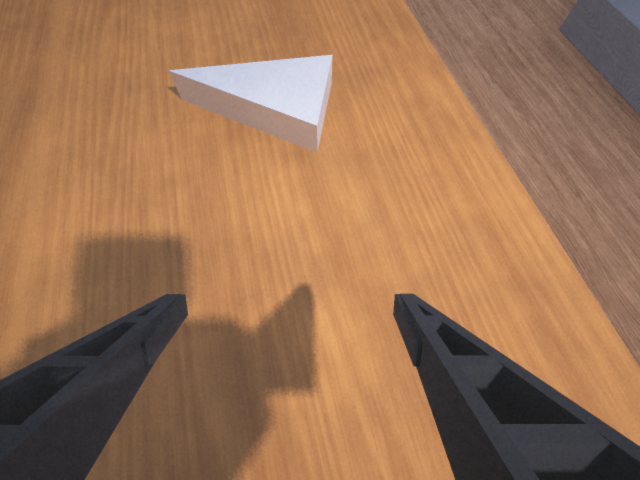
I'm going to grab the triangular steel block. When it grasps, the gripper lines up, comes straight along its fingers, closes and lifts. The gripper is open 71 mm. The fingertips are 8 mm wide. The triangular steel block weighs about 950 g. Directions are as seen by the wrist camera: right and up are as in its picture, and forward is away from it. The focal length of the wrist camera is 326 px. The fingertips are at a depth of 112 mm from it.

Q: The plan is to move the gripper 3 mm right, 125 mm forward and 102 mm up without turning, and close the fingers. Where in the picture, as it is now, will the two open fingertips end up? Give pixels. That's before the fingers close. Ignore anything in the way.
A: (261, 129) and (359, 129)

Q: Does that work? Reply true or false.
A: false

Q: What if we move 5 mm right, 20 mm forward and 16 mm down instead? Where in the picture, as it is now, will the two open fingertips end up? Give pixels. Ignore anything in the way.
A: (218, 333) and (393, 333)

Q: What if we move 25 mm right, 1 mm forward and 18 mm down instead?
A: (260, 354) and (464, 354)

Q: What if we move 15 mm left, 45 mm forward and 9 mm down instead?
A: (194, 304) and (342, 304)

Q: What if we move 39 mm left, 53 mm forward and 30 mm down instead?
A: (152, 343) and (293, 343)
